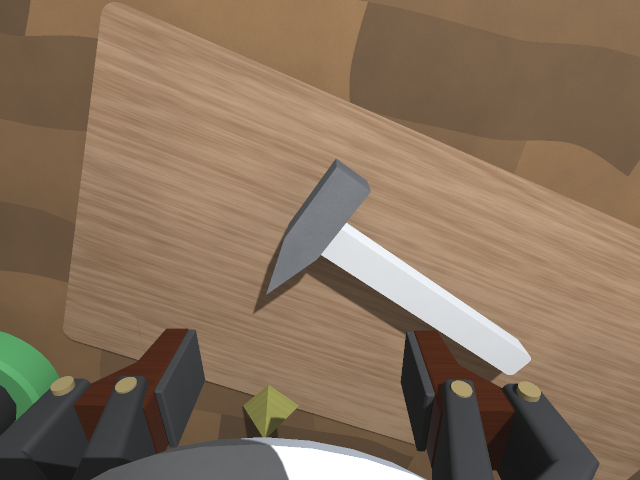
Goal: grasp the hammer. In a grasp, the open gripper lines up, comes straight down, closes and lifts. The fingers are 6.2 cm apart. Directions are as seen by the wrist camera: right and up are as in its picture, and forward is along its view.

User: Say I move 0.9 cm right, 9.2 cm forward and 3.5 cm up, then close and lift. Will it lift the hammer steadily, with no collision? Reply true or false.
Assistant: false

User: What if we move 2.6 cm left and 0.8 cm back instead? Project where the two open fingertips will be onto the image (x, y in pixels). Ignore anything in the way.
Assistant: (102, 364) and (319, 366)
